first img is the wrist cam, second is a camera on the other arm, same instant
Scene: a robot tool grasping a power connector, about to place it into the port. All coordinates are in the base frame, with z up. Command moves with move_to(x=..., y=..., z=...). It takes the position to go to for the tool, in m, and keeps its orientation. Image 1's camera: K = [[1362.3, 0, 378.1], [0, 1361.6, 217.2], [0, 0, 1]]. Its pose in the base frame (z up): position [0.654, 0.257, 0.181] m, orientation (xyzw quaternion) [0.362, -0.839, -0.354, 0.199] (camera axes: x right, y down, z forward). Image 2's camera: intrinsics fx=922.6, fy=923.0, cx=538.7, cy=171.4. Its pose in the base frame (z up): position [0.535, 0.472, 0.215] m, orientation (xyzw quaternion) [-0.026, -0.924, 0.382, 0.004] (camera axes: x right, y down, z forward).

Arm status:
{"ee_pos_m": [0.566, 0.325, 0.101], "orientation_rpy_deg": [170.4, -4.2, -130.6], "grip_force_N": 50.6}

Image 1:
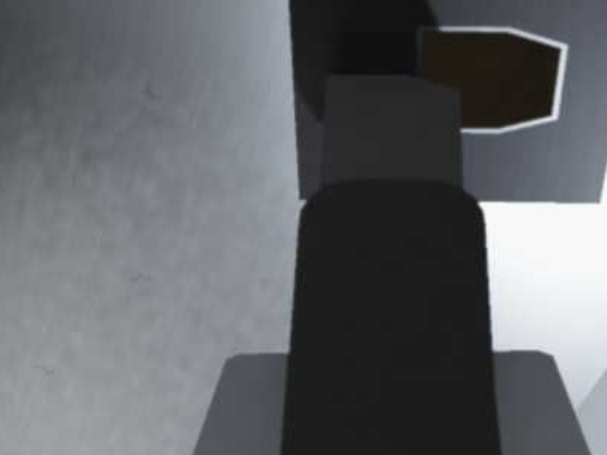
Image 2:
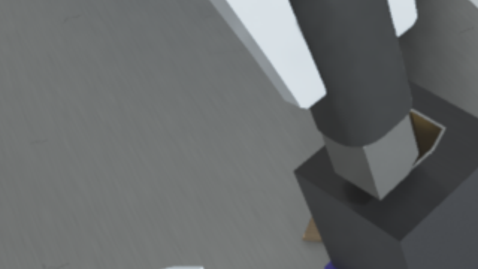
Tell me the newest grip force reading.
50.6 N

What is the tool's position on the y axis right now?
0.325
